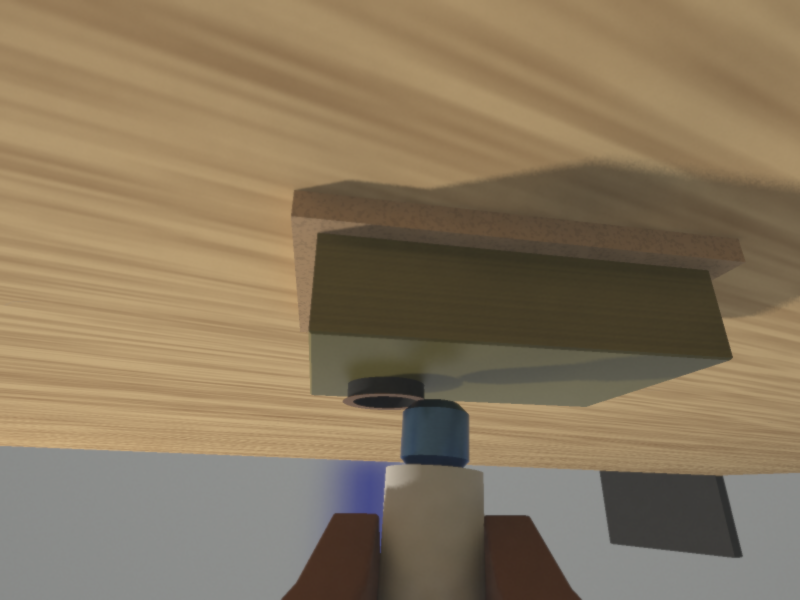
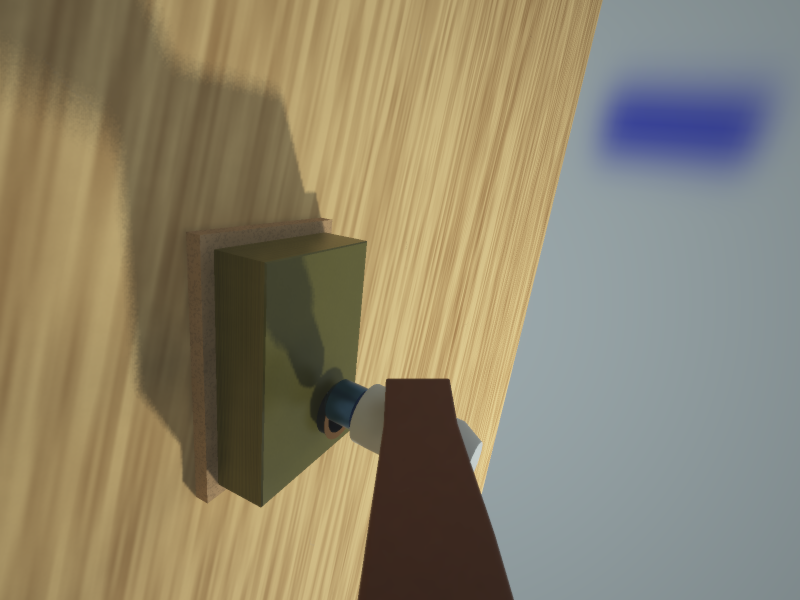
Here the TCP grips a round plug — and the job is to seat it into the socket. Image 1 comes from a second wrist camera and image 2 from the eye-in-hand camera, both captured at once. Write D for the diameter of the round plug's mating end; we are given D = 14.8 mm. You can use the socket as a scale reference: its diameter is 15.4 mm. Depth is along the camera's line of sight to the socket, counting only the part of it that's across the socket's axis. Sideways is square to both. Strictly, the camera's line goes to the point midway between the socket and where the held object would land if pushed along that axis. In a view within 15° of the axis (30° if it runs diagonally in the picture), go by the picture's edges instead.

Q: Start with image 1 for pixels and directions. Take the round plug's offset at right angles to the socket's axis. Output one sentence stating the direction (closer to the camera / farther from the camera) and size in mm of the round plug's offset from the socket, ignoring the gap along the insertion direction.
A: The round plug is 5.4 mm closer to the camera.
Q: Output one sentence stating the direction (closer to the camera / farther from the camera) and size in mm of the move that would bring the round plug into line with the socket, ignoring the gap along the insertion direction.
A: Move it 5.4 mm farther from the camera.
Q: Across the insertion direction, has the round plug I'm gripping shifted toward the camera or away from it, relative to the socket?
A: It has shifted toward the camera.
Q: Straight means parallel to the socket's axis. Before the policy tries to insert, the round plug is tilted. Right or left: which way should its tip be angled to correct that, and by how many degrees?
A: Left, 2.9 degrees
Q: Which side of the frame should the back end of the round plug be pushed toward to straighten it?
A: Right
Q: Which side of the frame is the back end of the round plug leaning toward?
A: Left
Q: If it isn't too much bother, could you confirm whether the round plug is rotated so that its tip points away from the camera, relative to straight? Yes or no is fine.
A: Yes
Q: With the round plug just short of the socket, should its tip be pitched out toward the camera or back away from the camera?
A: Out toward the camera
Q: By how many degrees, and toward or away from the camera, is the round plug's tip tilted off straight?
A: 2.6 degrees, away from the camera.
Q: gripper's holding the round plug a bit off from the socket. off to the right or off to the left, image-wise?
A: to the right
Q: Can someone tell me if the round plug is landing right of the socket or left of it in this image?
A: It's landing right of it.
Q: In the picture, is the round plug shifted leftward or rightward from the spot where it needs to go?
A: It's shifted rightward.
